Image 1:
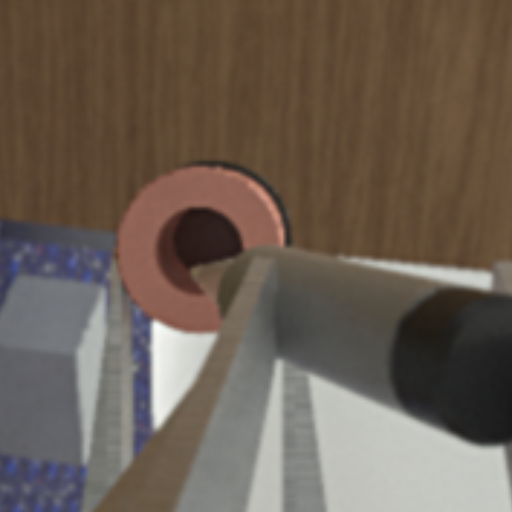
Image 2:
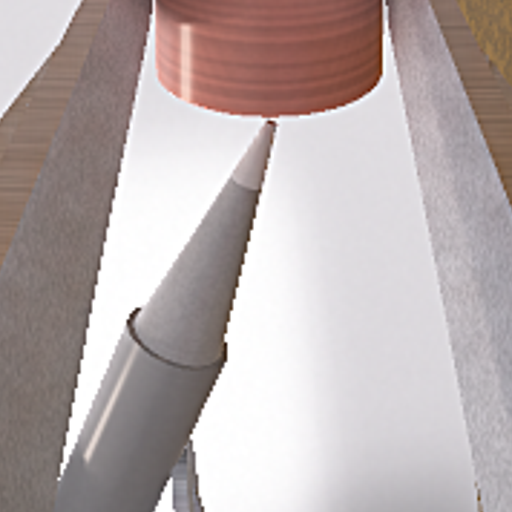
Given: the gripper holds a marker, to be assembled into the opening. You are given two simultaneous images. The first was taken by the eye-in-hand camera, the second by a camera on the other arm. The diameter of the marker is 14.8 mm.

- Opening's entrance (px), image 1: (199,251)
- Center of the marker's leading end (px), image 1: (194,272)
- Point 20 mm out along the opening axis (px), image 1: (190,258)
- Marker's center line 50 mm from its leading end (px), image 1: (308,310)
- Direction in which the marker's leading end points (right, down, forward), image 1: [-0.42, 0.00, 0.91]
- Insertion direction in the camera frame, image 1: [-0.06, 0.03, 1.00]
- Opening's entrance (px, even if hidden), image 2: (269,71)
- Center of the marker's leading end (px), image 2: (271,122)
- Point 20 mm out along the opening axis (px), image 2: (268,209)
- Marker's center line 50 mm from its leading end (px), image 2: (143,414)
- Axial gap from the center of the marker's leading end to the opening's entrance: 6 mm
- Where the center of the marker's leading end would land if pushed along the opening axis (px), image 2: (271,81)
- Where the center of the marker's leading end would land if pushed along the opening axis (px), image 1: (196,269)
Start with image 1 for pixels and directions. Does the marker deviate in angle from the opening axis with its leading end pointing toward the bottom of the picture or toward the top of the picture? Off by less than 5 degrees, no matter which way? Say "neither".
neither
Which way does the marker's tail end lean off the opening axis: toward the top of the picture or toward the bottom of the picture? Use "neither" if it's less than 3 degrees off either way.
neither
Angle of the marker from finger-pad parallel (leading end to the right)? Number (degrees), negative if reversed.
-26
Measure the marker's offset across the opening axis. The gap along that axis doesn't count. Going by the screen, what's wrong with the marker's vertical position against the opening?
It's low
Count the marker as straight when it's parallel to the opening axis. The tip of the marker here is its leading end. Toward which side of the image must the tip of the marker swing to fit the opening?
Right
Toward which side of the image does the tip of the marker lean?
Left
